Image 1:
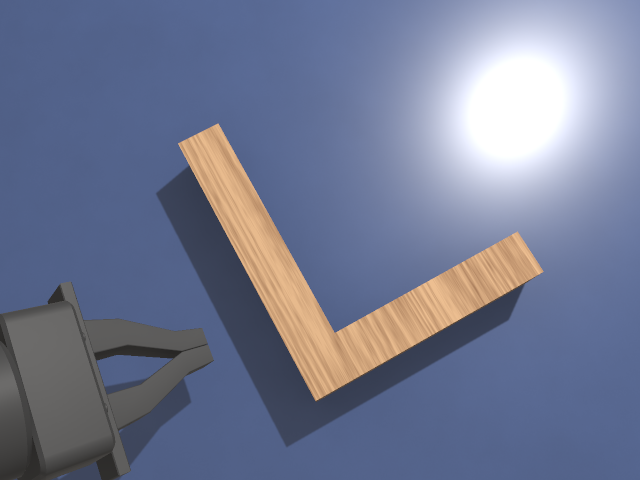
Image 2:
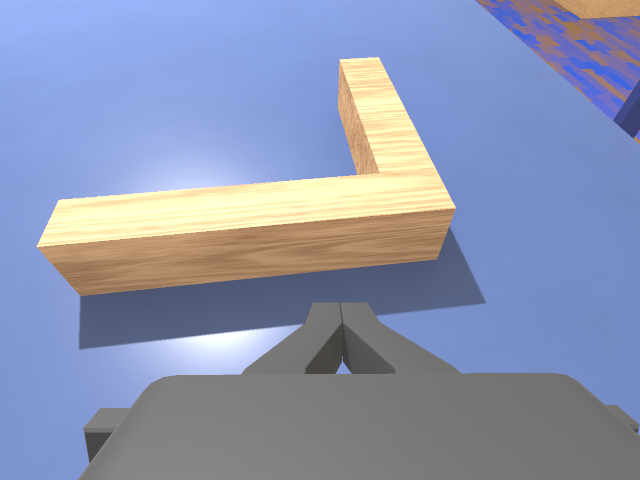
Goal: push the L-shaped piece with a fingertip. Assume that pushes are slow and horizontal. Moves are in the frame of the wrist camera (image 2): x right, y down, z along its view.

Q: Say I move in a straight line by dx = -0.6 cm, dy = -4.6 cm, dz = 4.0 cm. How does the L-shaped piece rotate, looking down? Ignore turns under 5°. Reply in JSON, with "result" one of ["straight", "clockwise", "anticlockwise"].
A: {"result": "straight"}
